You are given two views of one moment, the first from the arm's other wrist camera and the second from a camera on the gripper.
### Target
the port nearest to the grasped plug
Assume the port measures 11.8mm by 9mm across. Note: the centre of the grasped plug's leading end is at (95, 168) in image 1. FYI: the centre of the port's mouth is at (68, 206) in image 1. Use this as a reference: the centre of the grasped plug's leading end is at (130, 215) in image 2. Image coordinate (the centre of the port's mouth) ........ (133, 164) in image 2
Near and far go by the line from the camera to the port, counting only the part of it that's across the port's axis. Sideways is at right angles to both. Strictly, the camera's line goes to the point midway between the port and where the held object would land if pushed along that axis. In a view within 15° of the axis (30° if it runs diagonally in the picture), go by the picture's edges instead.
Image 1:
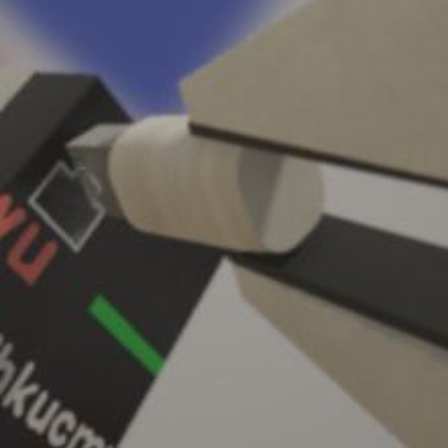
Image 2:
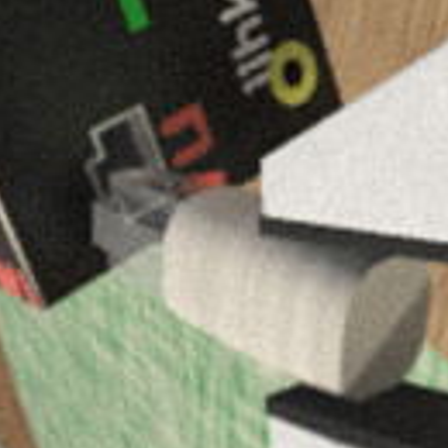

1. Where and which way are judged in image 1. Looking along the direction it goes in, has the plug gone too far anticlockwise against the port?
No
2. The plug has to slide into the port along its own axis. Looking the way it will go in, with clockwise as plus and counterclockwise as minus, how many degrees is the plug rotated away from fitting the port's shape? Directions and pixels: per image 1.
+21°
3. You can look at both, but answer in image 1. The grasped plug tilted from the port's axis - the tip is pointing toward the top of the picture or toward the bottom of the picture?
Down
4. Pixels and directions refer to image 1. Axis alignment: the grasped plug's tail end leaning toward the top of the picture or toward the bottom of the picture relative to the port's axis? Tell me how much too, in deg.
4° up
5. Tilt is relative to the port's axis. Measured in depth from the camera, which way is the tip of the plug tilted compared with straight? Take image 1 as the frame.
Away from the camera
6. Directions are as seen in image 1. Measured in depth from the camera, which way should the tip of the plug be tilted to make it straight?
Toward the camera
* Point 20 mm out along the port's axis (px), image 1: (150, 231)
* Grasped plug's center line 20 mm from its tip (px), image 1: (173, 174)
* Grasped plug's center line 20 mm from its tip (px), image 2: (240, 264)
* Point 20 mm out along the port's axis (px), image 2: (231, 179)
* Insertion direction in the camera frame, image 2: [-0.60, -0.03, 0.80]
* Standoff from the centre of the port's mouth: 5.2 mm
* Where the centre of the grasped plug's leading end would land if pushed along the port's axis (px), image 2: (109, 209)
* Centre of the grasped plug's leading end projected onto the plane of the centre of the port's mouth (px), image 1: (76, 164)
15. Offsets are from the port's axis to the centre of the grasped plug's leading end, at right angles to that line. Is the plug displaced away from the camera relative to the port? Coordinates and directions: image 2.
No
